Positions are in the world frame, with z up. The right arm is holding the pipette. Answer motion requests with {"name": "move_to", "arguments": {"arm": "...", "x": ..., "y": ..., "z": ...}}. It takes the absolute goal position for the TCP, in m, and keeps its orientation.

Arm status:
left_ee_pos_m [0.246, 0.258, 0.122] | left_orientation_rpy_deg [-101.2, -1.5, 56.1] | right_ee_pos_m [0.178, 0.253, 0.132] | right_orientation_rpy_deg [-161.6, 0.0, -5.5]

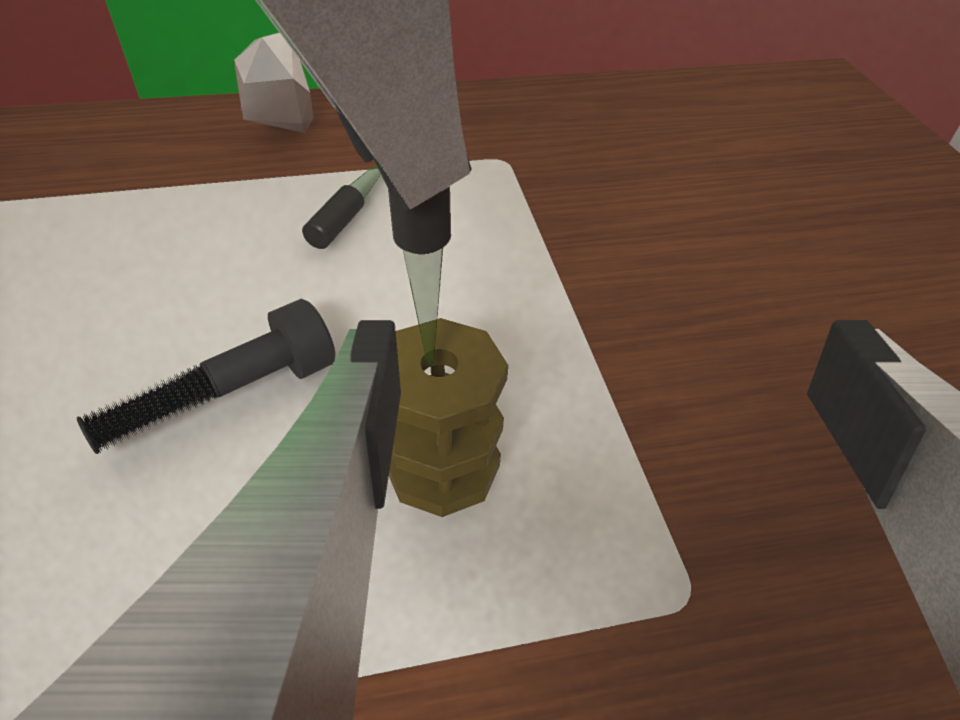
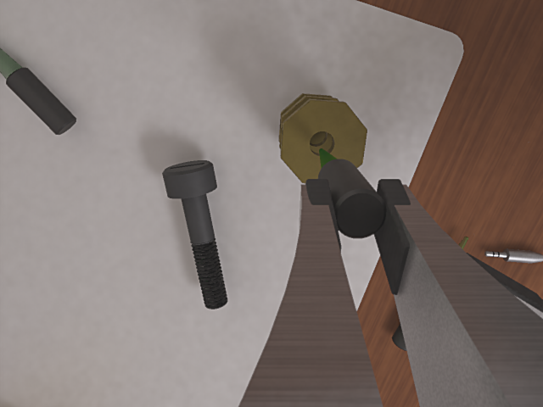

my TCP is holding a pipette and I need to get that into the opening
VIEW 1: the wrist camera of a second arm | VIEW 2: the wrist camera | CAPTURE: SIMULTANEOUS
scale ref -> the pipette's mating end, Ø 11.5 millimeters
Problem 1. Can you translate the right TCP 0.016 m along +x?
{"name": "move_to", "arguments": {"arm": "right", "x": 0.194, "y": 0.253, "z": 0.132}}
